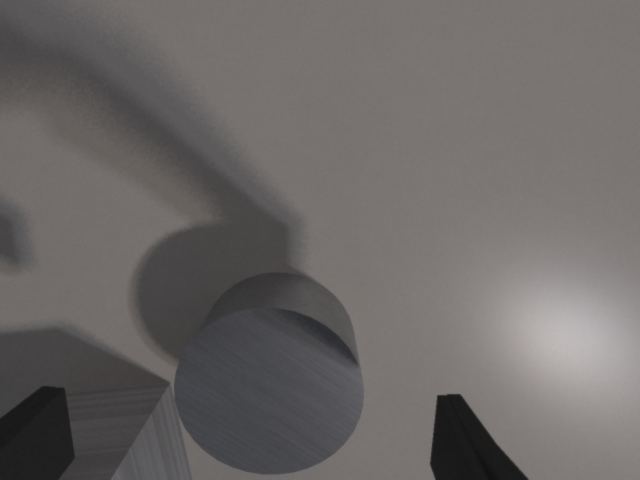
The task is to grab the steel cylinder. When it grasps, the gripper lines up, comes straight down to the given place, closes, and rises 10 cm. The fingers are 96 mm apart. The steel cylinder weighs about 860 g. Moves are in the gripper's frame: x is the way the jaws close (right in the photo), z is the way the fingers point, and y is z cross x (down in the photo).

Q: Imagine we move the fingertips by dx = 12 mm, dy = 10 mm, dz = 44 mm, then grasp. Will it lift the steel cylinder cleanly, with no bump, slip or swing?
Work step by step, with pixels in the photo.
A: Open fingertips: [176, 366] and [430, 371]
Their height above the table: 17 mm
Way in: clear.
The fingers overlap it by 18 mm from their tips.
Width at the pads: 62 mm
Once gripped, the pads press on it head-on.
Weight: about 860 g
Center of mass: [274, 367], 1 mm horizontally from the middle of where it's gripped
The pads can hold that.
Answer: Yes

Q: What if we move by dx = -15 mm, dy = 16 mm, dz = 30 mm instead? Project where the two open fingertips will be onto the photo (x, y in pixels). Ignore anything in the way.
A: [85, 403] and [362, 408]

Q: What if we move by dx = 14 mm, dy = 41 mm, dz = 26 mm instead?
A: [170, 474] and [441, 478]
